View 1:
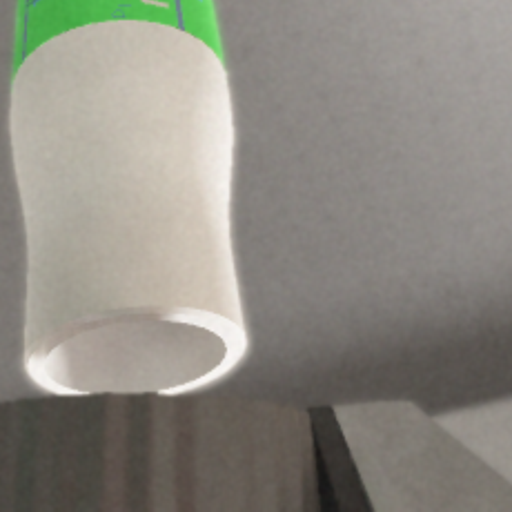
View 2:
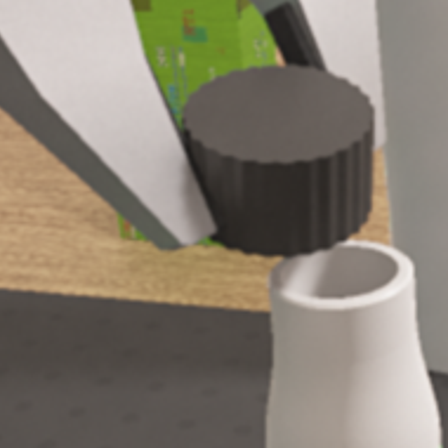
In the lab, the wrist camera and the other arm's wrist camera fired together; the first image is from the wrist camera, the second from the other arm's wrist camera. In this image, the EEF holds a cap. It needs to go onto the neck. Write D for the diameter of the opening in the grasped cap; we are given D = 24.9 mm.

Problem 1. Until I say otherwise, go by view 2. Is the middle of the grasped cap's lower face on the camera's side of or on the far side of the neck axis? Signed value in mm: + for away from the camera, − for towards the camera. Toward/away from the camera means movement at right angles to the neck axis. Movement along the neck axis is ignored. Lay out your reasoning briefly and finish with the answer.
View 2: leading end at (281,203), neck at (340,271)
View 1: leading end at (137,422), neck at (136,360)
Let g be the gap along the axis, d the offset away from view 2's camera, and s the offset to the right in view 2
s ≈ -8.3 mm
In view 2 it looks 11.6 mm out along the axis: 0.89 g + 0.45 d + 0.01 s = 11.6
In view 1 it looks -0.3 mm across the axis (right is positive): 0.73 d + 0.69 s = -0.3
Solving: g = 9.4 mm, d = 7.4 mm
Answer: 7.4
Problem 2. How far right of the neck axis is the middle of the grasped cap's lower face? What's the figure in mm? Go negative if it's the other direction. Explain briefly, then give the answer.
Leading end at (281,203), neck at (340,271)
Gap along the axis ≈ 9.3 mm
Pushed straight on, it lands at (286,255)
Its miss has a component of 52.1 px left
Scale that way ≈ 6.25 px/mm
Offset = 52.1 / 6.25 = 8.3 mm
Answer: -8.3
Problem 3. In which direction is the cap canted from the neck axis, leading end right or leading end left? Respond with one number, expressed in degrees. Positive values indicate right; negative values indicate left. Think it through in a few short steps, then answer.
Leading end at (281,203)
10 mm back along its center line: (280,150)
If it were straight, that would be at (275,145)
The difference has a component of 4.2 px right
At about 6.44 px/mm, that's 4.2 / 6.44 = 0.7 mm
Its tail end leans asin(0.7 / 10) = 4° that way, so its leading end points left
Answer: -4
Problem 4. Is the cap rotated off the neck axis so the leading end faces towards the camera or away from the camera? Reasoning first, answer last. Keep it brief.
If it were straight, the cap would be seen about 66° from end-on
It's seen about 55° from end-on
Its tail end leans 66 - 55 = 11° towards the camera, so its leading end points away from the camera
Answer: away
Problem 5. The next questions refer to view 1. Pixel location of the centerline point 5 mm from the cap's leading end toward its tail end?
(135,492)
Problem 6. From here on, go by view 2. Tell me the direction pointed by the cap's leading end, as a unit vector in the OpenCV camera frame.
[-0.05, 0.81, 0.59]
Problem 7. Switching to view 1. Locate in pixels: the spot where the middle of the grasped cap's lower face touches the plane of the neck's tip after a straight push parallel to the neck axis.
(130,313)
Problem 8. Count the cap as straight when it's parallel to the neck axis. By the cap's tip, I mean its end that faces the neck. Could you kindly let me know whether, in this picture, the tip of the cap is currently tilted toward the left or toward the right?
The tip is tilted toward the right.
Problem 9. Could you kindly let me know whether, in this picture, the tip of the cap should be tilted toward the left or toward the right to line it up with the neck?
The tip should be tilted toward the left.
